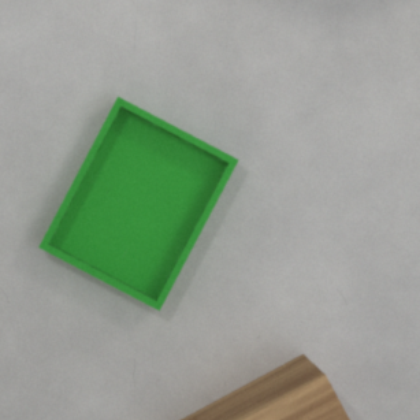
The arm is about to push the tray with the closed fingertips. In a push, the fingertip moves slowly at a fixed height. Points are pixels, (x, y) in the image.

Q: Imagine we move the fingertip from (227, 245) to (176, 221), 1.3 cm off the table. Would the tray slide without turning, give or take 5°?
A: Yes.
